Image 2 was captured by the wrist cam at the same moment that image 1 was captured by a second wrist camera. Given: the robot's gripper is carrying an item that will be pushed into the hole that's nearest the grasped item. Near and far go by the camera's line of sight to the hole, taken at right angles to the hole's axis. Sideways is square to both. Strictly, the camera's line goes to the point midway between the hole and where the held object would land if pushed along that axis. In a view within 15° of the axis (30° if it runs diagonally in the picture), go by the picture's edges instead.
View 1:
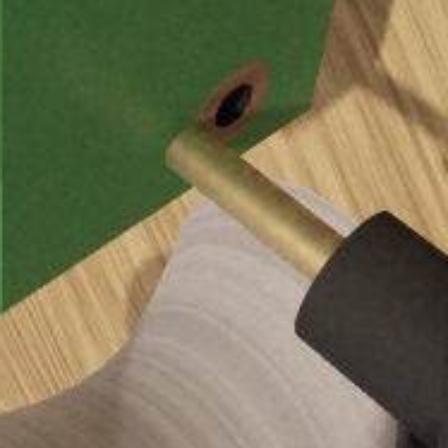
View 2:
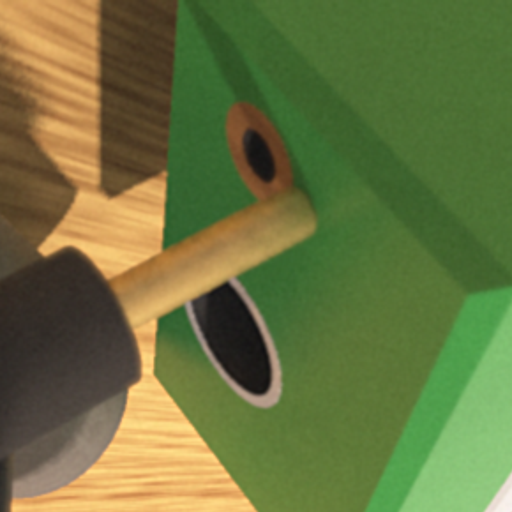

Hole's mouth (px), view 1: (233, 105)
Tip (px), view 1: (180, 141)
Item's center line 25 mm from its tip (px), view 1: (418, 330)
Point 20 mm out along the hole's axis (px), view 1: (413, 240)
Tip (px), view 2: (305, 207)
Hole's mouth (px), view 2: (259, 155)
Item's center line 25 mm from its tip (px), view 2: (15, 361)
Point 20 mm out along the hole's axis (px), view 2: (34, 270)
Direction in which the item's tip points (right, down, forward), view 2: [0.85, -0.48, 0.23]
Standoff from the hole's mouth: 0.1 mm
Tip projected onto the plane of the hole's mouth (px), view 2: (306, 206)
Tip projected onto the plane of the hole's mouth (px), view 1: (178, 140)

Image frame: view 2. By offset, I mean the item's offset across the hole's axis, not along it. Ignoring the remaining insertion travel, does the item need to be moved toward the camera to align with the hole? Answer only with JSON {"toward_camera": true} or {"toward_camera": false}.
{"toward_camera": false}

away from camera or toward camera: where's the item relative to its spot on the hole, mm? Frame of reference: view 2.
toward camera, 3.4 mm

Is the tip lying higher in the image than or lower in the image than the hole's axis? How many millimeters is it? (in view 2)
Lower, 5.0 mm

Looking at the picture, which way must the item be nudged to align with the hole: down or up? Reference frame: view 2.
Up

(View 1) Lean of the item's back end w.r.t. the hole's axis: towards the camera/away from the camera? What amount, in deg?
0°

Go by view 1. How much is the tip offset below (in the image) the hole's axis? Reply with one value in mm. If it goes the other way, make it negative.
5.0
